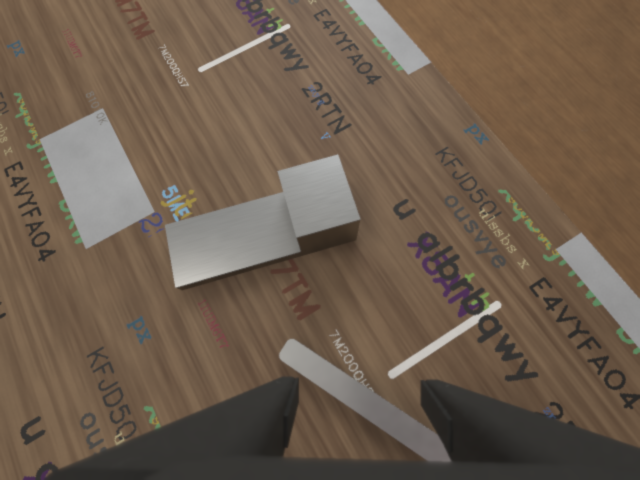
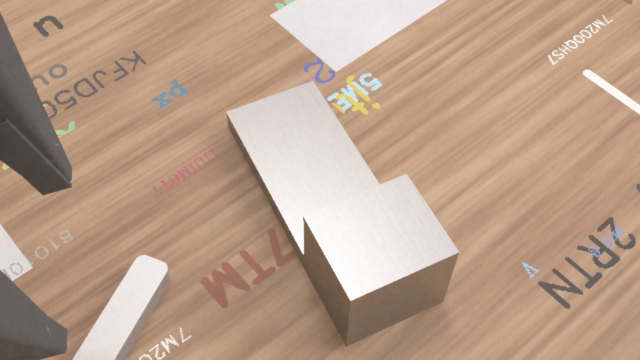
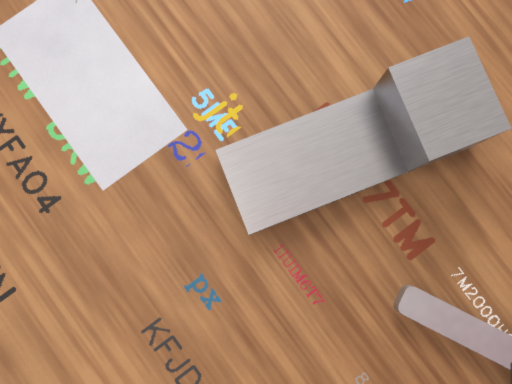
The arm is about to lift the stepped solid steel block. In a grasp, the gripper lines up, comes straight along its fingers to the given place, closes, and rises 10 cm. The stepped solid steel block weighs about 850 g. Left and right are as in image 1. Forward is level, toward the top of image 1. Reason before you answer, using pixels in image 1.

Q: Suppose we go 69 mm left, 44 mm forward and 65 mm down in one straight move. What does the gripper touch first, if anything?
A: Path of the gripper's tip: [359, 391] to [234, 302]
Height above the table: 86 mm to 20 mm
Nothing is in the way.
Answer: Nothing
